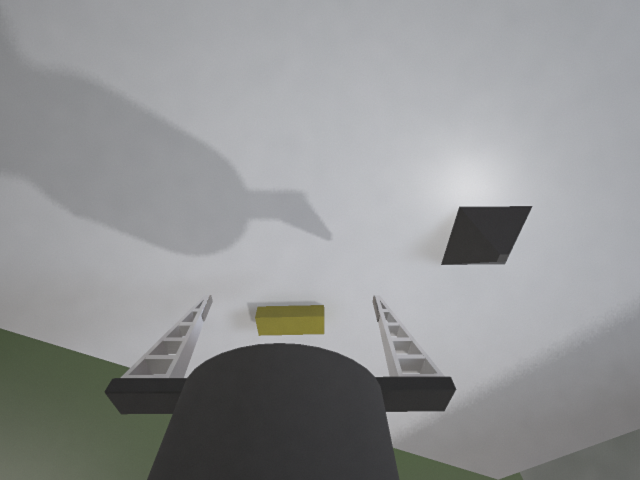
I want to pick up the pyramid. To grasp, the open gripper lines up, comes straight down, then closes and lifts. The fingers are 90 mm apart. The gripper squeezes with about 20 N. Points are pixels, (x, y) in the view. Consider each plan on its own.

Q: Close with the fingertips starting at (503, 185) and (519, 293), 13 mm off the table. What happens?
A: It slips out of the fingers as they lift.

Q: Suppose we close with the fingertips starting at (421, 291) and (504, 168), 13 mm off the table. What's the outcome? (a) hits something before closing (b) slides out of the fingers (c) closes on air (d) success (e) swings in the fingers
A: c
